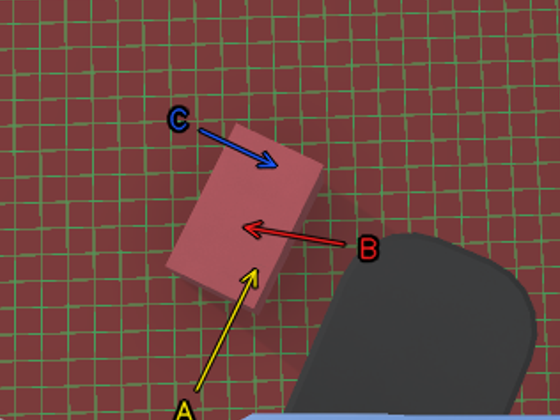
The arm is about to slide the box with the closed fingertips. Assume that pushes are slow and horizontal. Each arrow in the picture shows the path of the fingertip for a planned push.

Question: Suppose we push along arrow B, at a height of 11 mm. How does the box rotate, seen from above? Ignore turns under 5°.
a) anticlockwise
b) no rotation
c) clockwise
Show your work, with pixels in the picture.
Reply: The push goes from (343, 244) to (245, 227).
In the picture, it goes mostly left.
The center of mass is at (247, 222). Projected to the push's height, it's at (249, 226).
The push's line passes through the center of mass.
Pushing left, through the center of mass, slides it with almost no turn.
Answer: b
